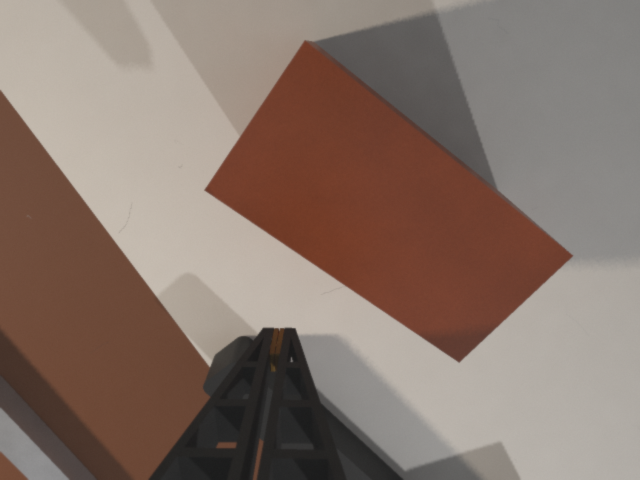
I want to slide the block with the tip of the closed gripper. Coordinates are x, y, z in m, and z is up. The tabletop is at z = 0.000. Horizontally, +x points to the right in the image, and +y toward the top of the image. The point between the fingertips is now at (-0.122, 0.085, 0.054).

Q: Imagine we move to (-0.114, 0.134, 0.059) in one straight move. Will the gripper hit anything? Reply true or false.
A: true
